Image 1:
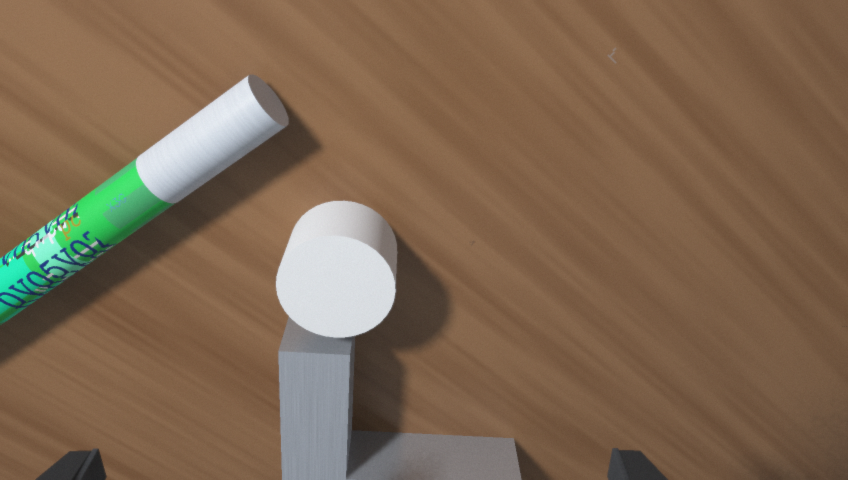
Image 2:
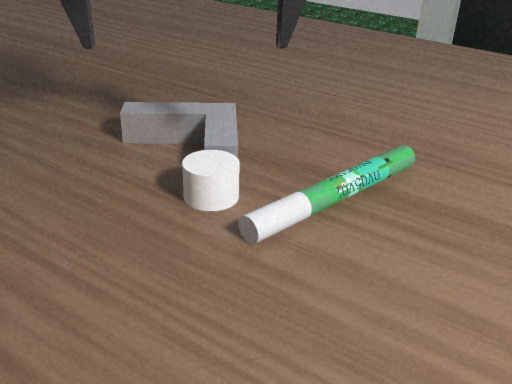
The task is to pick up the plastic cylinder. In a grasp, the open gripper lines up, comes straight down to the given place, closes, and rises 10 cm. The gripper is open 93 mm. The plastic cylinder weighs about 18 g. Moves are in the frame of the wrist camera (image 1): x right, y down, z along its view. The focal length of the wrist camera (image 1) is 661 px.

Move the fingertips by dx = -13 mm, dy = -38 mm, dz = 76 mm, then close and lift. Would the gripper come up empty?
No.

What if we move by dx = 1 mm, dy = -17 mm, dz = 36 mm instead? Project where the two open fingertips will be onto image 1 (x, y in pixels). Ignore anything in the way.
(181, 337) and (572, 338)

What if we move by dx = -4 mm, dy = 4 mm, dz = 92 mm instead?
(230, 379) and (518, 379)

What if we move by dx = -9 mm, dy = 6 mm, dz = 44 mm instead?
(153, 428) and (524, 428)

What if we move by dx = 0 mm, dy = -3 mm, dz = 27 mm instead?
(161, 409) and (576, 409)

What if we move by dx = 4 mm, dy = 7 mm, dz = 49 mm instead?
(212, 426) and (572, 426)
